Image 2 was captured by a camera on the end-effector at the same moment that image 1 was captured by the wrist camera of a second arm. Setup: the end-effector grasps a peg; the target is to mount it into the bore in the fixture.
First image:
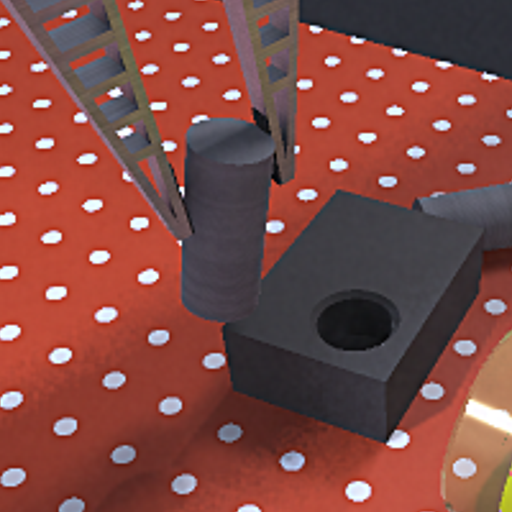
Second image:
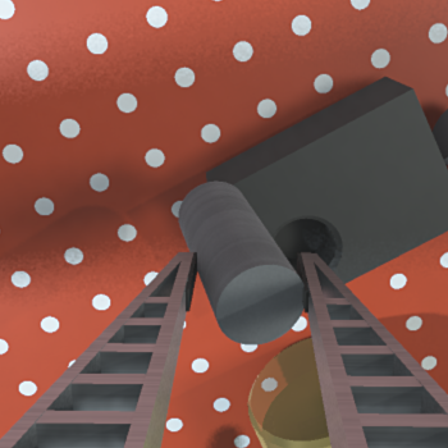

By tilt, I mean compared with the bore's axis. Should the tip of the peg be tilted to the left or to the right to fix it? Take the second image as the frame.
The tip should be tilted to the right.
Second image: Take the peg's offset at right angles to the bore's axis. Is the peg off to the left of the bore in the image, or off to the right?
It's off to the left.
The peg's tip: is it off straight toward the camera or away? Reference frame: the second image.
Toward, by 7°.
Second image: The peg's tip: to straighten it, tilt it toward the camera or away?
Away, by 7°.
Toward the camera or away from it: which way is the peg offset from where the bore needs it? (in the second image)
Toward
